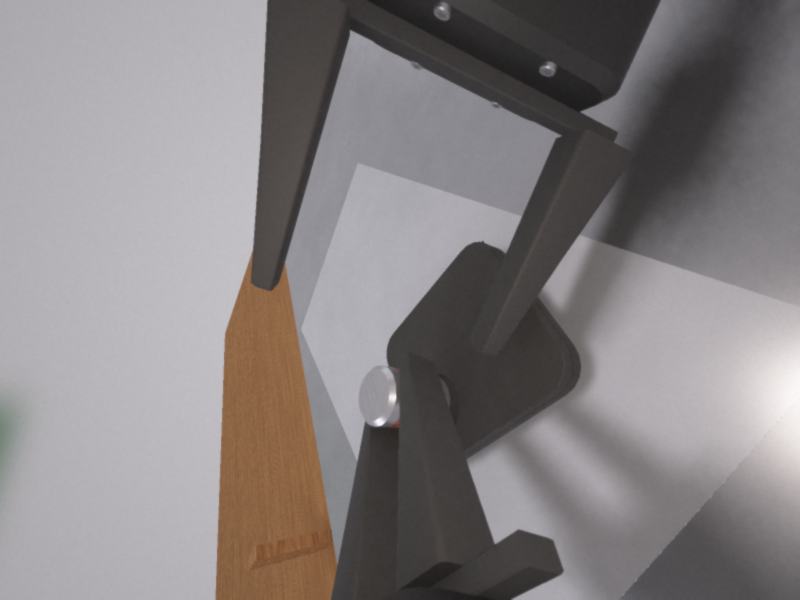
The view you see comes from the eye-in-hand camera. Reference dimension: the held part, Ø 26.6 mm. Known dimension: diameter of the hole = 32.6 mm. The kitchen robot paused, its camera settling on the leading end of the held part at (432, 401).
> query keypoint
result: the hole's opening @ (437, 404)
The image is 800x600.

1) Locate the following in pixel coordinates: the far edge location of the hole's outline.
(418, 404)

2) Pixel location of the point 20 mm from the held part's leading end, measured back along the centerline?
(404, 398)

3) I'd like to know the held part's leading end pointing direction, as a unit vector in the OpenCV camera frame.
[0.74, 0.27, 0.61]

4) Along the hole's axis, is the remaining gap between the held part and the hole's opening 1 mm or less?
No

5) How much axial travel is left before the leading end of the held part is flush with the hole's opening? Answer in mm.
7.9 mm

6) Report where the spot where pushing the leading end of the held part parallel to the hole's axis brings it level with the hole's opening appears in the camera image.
(443, 401)

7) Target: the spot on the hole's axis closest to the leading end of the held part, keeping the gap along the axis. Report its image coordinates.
(426, 404)

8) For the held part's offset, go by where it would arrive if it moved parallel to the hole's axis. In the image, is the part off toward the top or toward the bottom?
Top

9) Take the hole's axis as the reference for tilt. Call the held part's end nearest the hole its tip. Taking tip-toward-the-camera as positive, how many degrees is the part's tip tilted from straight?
-6 degrees

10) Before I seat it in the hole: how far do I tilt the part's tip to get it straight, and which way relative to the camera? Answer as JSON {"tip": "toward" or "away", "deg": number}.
{"tip": "toward", "deg": 6}

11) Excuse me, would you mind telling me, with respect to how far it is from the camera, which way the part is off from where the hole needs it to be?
Too near the camera

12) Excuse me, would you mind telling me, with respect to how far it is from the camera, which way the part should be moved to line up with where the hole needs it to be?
Farther from the camera
